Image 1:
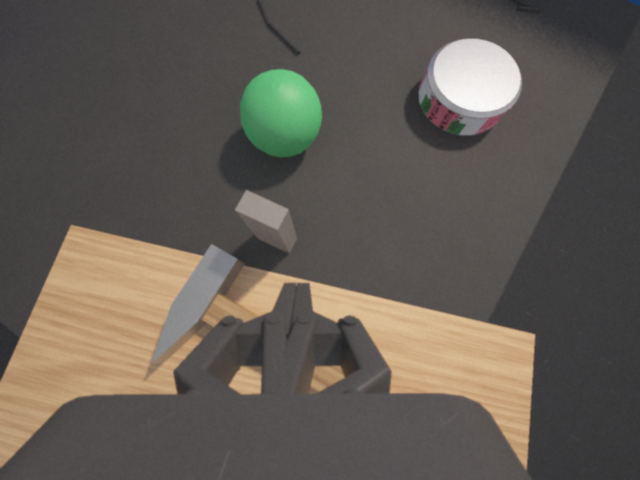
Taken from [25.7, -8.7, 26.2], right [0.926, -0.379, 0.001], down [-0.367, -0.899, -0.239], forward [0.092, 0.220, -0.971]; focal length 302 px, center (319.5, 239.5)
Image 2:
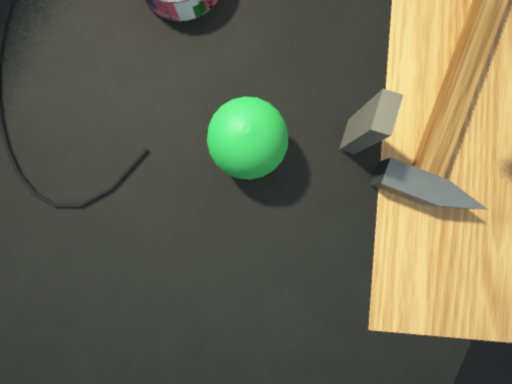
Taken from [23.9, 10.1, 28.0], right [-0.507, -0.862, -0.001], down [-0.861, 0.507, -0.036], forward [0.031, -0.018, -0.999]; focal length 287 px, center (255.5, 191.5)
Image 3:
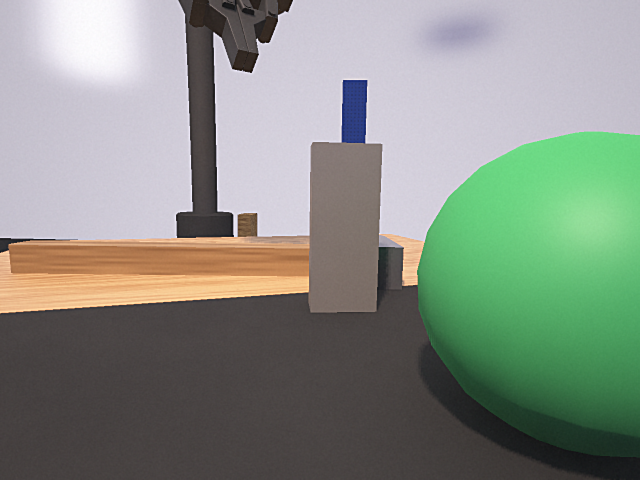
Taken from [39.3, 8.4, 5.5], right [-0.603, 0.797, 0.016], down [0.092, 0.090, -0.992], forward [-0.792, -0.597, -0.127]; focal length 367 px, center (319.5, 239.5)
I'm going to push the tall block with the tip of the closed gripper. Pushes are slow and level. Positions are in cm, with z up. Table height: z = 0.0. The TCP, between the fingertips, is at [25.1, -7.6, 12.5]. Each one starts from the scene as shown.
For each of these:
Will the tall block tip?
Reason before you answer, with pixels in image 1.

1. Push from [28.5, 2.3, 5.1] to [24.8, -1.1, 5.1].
Center of mass: [271, 226]
Path: [299, 164] to [268, 219]
The push is 5.1 cm up, and the edge of the base is 0.8 cm past the center of mass.
Tipping takes table friction over about 0.2, and most tables have more.
Answer: Yes

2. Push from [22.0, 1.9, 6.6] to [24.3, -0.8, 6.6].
Center of mass: [271, 226]
Path: [212, 190] to [257, 211]
The push is 6.6 cm up, and the edge of the base is 1.6 cm past the center of mass.
Tipping takes table friction over about 0.2, and most tables have more.
Answer: Yes
